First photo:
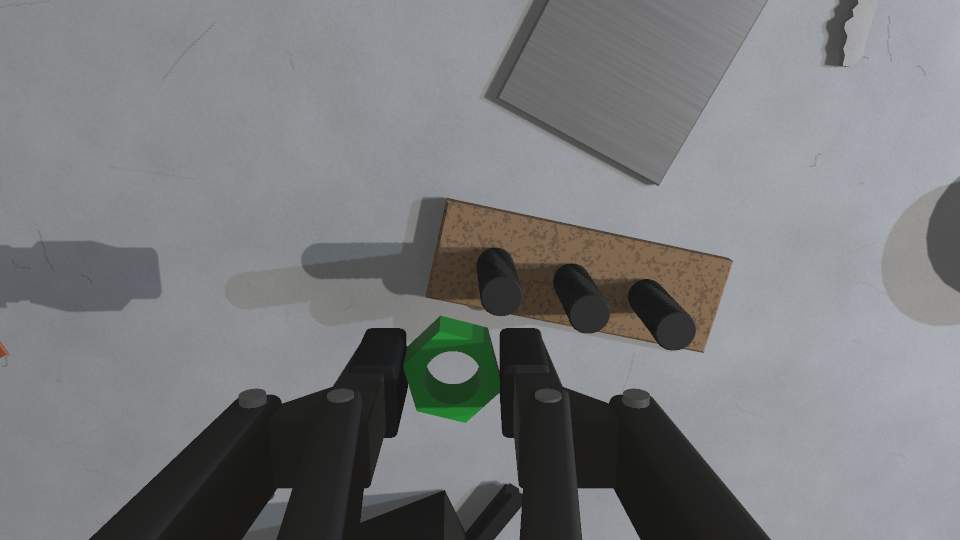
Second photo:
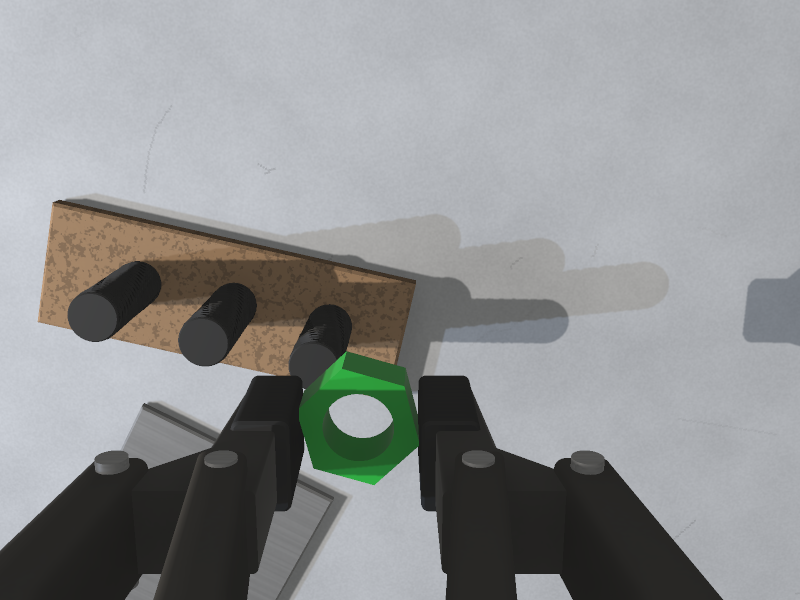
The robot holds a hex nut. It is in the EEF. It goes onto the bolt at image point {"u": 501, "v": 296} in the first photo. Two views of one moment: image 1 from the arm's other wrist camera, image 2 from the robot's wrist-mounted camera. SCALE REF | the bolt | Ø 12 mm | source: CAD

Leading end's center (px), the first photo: [453, 359]
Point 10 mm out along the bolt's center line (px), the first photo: [504, 308]
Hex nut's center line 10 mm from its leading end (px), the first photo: [452, 377]
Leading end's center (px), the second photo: [362, 406]
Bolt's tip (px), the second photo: [313, 367]
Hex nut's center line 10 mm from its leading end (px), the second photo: [358, 427]
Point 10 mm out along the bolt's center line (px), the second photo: [307, 382]
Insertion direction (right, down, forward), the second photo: [0.04, -0.25, 0.97]
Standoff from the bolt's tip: 33.5 mm
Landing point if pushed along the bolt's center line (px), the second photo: [373, 350]
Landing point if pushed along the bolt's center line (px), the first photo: [453, 311]
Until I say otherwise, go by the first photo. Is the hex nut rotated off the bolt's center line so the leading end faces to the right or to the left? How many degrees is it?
0°
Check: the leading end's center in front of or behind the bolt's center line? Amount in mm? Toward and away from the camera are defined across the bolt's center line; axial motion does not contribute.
Behind, 2.8 mm
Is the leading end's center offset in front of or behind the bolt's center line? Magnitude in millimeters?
Behind, 2.8 mm
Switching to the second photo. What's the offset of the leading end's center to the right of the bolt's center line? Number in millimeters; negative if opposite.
11.6
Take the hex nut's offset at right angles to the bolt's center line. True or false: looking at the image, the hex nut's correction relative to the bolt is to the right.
False
